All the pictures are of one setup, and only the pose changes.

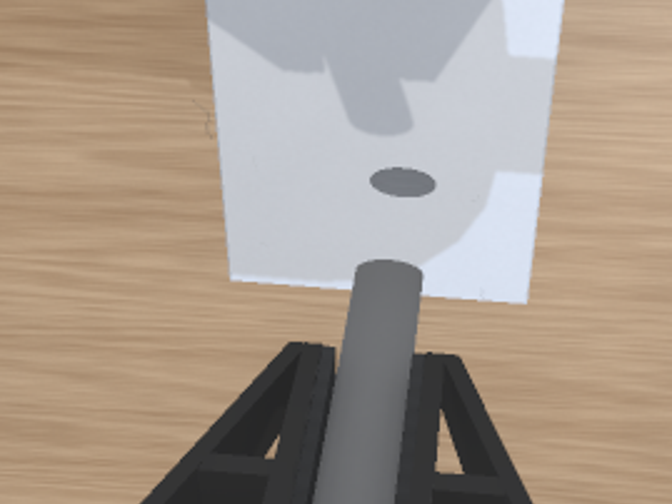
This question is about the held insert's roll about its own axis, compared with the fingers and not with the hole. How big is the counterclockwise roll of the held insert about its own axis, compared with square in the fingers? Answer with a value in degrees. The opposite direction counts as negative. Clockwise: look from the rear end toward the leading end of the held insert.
0
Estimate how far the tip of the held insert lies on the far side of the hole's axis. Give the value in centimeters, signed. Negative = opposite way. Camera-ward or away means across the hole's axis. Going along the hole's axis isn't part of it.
0.00
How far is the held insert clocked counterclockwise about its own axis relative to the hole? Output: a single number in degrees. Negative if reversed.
0
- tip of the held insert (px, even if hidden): [389, 270]
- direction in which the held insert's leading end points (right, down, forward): [0.07, -0.61, 0.79]

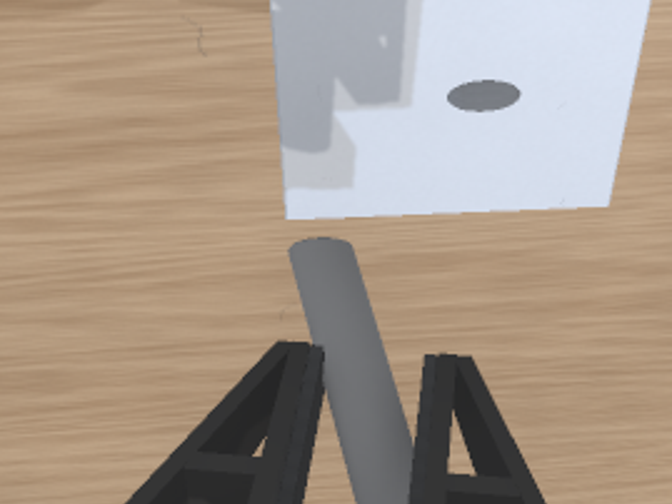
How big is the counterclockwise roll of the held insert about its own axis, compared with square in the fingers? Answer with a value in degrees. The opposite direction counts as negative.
-24
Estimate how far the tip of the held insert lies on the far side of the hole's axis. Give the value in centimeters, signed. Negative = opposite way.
1.01
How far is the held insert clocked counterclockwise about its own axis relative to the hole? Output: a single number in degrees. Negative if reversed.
-21
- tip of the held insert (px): [319, 245]
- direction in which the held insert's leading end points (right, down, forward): [-0.29, -0.78, 0.56]

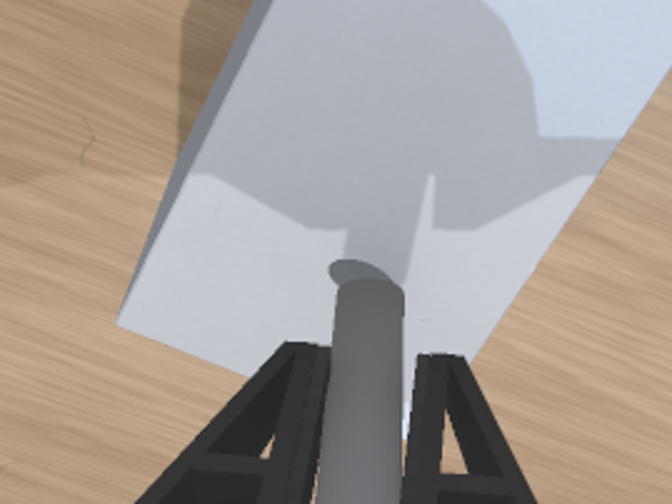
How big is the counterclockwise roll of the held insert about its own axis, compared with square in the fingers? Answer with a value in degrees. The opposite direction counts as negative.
0
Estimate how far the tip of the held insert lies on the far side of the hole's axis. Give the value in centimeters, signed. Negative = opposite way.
0.07
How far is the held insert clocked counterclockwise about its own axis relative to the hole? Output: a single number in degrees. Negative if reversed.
25
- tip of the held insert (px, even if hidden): [370, 291]
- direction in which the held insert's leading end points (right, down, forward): [-0.02, -0.45, 0.89]

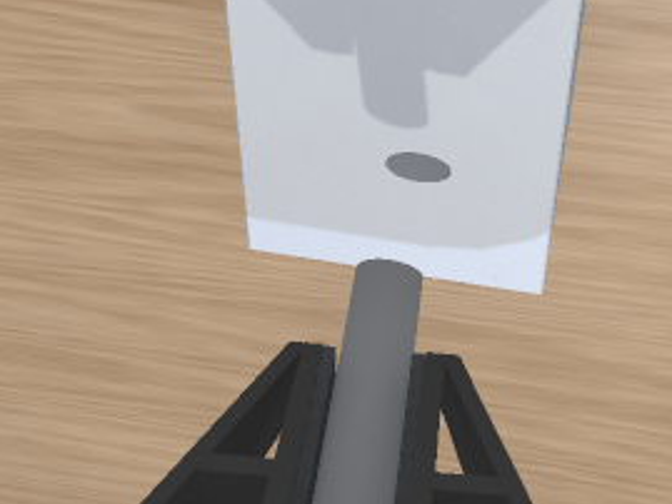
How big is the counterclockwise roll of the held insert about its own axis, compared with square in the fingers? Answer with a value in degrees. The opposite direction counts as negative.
-7
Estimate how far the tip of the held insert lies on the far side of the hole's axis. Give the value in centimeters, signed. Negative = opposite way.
0.14
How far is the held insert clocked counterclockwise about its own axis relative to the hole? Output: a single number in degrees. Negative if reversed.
-7
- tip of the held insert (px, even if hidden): [389, 270]
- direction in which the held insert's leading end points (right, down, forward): [0.07, -0.61, 0.79]

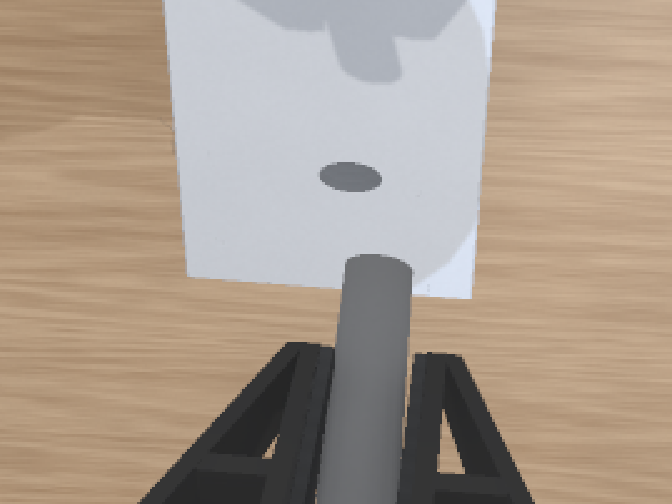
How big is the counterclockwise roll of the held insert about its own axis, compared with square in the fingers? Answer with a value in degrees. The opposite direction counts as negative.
-8
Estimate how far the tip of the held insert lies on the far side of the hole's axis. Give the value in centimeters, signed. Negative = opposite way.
-0.50
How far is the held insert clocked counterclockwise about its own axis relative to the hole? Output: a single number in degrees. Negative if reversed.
-7
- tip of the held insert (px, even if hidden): [379, 265]
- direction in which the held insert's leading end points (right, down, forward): [0.03, -0.64, 0.77]

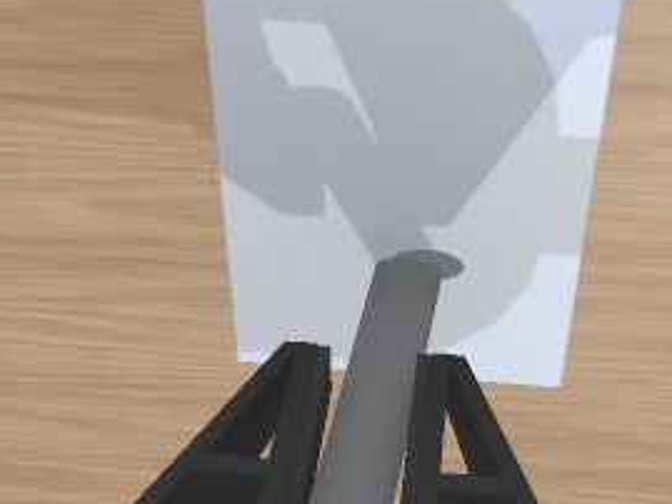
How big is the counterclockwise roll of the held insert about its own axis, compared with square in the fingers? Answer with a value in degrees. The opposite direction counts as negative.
0
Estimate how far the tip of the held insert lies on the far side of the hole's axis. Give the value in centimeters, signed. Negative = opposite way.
0.05
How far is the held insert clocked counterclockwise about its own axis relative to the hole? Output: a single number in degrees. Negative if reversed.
0
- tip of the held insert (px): [409, 268]
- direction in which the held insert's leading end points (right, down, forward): [0.15, -0.62, 0.77]
